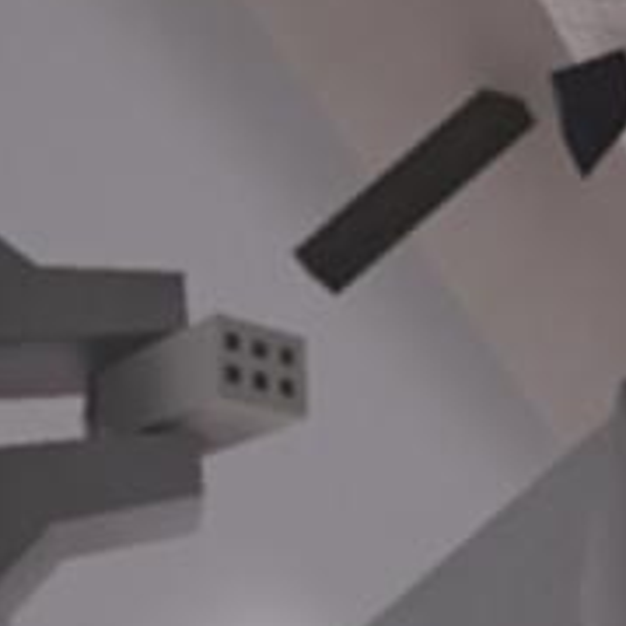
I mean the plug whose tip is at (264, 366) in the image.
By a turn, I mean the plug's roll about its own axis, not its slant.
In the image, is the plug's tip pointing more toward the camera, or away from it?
Toward
